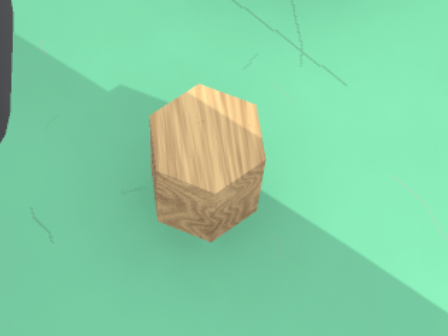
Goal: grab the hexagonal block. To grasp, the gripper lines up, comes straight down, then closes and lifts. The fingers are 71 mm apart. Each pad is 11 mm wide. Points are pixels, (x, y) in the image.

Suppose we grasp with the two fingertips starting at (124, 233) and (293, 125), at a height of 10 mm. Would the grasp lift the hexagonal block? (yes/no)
yes
